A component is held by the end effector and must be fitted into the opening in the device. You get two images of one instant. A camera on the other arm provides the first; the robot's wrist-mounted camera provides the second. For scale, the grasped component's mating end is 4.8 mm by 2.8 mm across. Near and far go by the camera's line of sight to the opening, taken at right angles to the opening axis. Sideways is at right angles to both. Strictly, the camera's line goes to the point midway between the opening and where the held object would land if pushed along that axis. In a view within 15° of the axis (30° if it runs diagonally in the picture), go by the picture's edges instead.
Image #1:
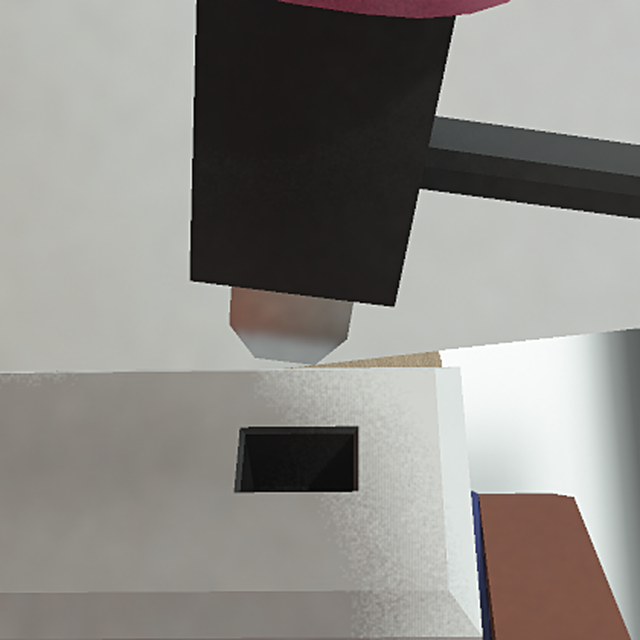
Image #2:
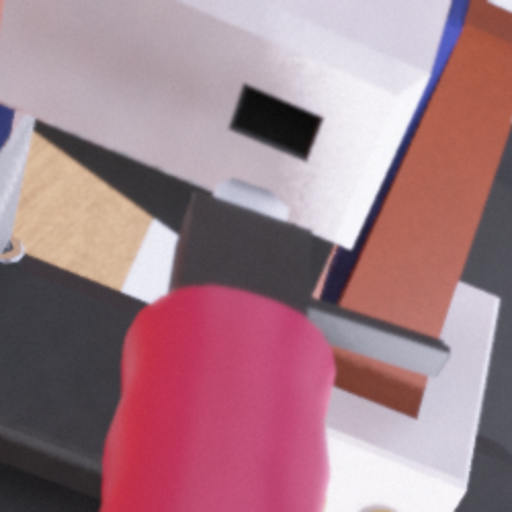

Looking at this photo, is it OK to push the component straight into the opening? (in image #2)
Not yet. Tilt the component's back end 8.6° left and 5.4° to the far side, pivoting on its leading end. Twist it 2.1° counterclockwise, as seen from its back end. Then push it straight in.

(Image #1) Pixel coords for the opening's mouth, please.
(297, 458)

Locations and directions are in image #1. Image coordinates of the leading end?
(286, 349)

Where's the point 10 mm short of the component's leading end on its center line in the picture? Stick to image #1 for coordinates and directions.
(310, 142)

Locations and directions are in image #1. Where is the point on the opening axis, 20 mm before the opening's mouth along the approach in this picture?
(261, 99)

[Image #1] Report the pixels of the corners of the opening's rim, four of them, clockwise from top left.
(244, 431), (353, 430), (353, 487), (239, 488)

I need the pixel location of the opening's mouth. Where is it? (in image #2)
(275, 123)

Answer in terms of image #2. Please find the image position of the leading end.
(248, 193)

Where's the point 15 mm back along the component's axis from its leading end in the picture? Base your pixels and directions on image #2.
(231, 341)

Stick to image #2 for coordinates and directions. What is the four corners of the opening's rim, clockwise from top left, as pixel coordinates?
(246, 87), (320, 118), (304, 158), (232, 127)

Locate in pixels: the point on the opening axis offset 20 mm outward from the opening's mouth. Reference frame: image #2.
(202, 311)

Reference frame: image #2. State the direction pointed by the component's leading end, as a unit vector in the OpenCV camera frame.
[0.03, -0.77, 0.64]

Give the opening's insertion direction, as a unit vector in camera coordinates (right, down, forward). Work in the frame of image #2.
[0.20, -0.77, 0.60]

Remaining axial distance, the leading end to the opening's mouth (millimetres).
7.9 mm

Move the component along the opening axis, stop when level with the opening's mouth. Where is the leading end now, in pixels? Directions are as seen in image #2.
(275, 125)

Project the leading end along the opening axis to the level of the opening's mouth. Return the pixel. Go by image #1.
(297, 461)
